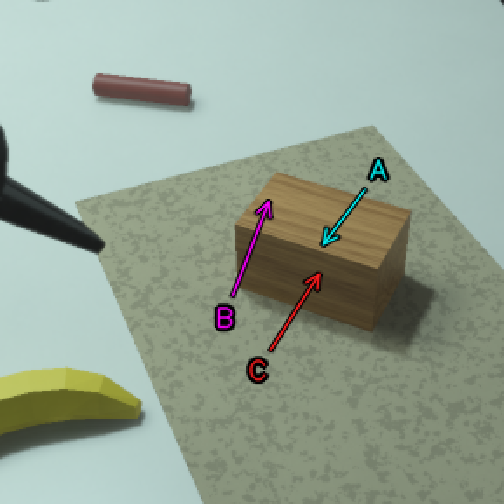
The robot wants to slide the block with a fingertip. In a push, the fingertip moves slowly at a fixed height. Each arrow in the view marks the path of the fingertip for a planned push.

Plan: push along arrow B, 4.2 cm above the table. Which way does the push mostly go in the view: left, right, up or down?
up

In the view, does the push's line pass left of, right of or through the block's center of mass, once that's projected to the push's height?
Left of it

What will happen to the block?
It slides, and turns clockwise by about 35° (seen from above).
